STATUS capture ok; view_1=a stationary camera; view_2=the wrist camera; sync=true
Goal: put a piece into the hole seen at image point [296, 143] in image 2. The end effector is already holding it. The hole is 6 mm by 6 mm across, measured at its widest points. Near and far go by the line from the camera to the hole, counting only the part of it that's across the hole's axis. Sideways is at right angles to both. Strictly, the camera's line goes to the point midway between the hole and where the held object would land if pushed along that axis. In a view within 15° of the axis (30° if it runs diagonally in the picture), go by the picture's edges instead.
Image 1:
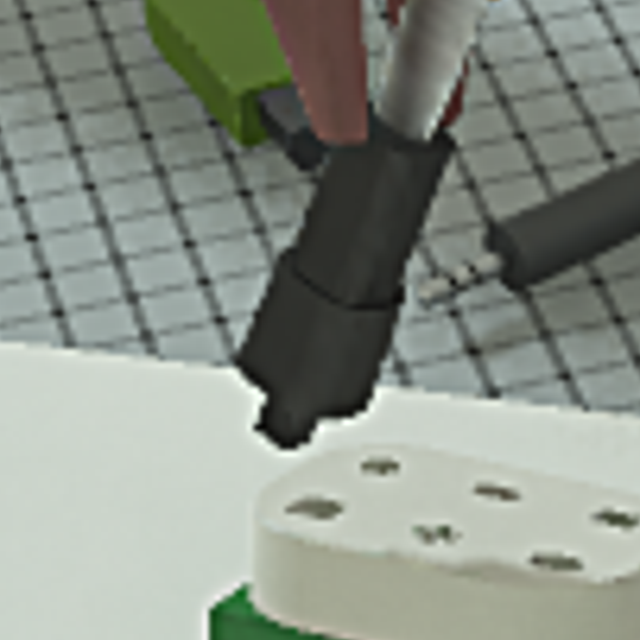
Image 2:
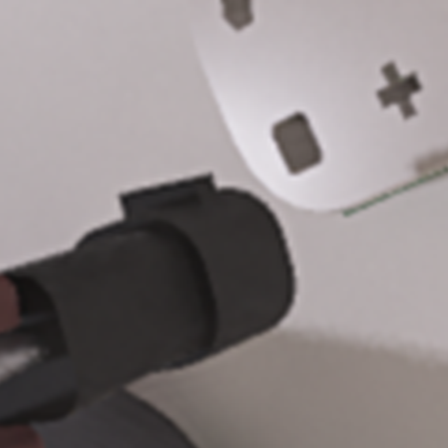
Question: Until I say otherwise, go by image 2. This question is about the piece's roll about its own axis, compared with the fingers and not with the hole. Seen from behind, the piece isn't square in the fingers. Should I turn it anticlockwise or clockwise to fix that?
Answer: clockwise

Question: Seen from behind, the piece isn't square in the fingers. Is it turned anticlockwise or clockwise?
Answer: anticlockwise

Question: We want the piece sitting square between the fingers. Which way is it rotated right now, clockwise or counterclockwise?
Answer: Right now it's rotated counterclockwise, by 14°.

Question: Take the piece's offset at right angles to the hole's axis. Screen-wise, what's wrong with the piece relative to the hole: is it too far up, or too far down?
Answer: It's too far down on the screen.

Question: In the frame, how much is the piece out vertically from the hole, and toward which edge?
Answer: 9 mm, toward the bottom edge

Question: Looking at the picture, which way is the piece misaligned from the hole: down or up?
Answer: Down

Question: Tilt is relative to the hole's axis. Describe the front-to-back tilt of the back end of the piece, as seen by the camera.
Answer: Leaning toward the camera

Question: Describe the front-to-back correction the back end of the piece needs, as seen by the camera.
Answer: Leaning away from the camera

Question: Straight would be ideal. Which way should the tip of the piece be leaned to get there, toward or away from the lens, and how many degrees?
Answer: Toward the lens, 20°

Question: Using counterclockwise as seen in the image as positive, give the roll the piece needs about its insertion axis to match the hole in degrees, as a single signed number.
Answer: 11
